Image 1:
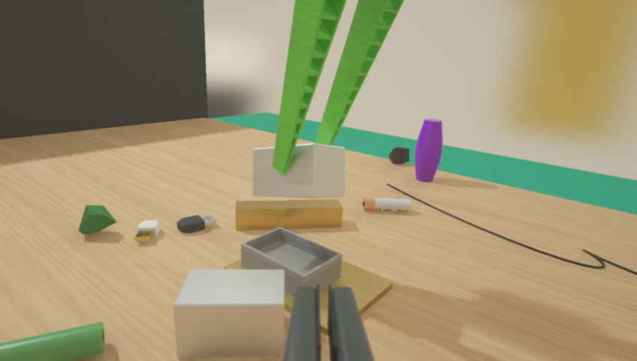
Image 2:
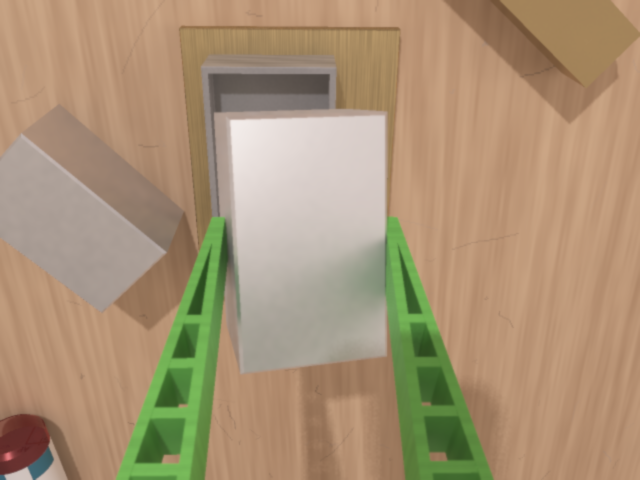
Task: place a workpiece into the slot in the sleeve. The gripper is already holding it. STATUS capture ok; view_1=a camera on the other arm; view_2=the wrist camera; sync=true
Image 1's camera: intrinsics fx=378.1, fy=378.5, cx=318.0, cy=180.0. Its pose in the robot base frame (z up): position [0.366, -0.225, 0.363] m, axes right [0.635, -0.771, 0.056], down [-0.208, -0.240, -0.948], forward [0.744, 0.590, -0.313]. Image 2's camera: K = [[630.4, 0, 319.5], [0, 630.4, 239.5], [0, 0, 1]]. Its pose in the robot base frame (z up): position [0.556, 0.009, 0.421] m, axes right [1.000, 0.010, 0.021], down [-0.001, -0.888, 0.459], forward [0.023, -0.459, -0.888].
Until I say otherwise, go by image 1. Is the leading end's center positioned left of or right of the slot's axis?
right
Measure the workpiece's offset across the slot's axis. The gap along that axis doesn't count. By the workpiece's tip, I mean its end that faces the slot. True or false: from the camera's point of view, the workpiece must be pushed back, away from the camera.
False
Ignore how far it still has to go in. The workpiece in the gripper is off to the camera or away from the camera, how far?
Away from the camera, 3.8 mm.
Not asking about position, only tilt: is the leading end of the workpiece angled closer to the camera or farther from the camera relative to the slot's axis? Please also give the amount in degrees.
19 degrees closer
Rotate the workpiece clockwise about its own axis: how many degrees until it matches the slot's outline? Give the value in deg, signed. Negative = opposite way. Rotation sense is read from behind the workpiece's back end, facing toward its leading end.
0
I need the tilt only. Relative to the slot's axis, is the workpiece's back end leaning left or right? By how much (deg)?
2 degrees left
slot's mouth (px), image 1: (291,248)
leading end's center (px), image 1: (298,196)
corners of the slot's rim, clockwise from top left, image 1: (244,243), (280,228), (338,253), (304,274)
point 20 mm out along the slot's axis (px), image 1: (291,223)
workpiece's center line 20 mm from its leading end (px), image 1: (298,167)
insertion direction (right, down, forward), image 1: [-0.06, 0.95, 0.31]
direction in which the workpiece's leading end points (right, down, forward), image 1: [0.00, 1.00, -0.01]
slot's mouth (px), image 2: (271,165)
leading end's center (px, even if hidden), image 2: (284,217)
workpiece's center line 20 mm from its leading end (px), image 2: (300,233)
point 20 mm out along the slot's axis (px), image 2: (268,189)
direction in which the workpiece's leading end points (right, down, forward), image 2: [-0.24, -0.22, 0.95]
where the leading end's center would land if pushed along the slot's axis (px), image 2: (288,166)
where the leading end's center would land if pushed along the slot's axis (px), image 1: (296,246)
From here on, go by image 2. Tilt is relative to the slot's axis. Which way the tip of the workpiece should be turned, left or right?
It should be turned to the right.
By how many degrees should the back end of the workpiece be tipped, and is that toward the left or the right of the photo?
11°, toward the left.
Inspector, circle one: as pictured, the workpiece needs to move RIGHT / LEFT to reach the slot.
Left
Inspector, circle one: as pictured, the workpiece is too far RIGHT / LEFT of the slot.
Right
